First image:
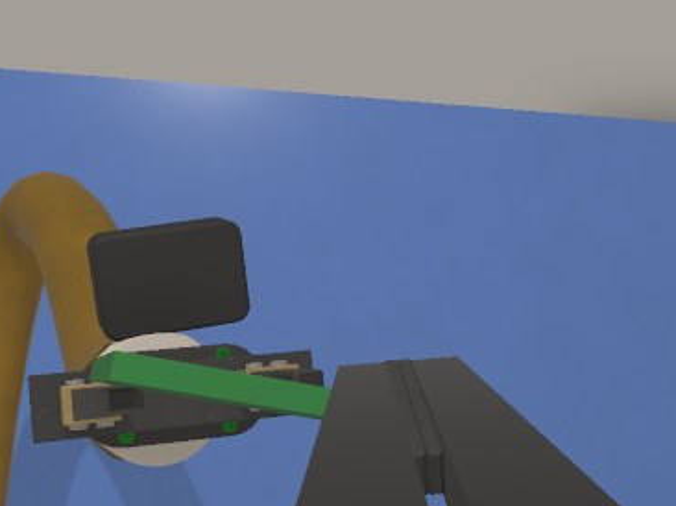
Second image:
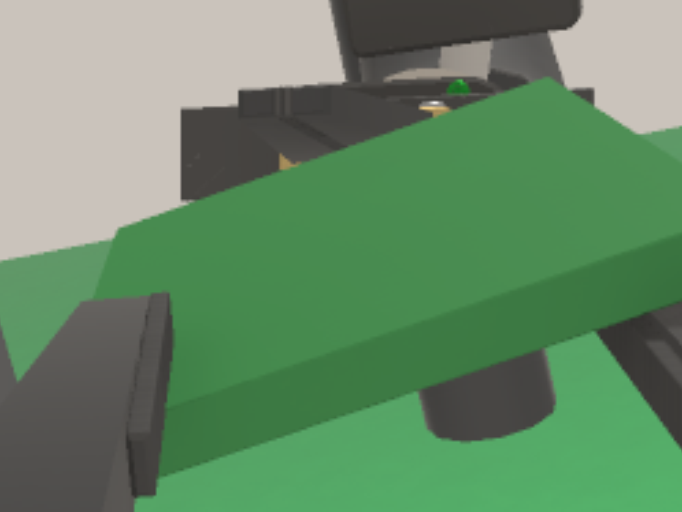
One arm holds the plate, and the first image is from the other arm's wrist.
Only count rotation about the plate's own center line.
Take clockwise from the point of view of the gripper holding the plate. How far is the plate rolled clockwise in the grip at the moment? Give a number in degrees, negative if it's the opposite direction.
-15
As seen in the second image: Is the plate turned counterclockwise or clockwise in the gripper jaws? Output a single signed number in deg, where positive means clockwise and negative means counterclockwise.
-15
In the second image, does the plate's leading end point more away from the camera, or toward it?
Away
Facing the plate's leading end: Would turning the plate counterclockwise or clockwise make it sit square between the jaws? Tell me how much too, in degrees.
15 degrees counterclockwise
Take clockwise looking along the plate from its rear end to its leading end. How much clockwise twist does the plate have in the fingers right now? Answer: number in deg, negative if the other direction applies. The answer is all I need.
-15
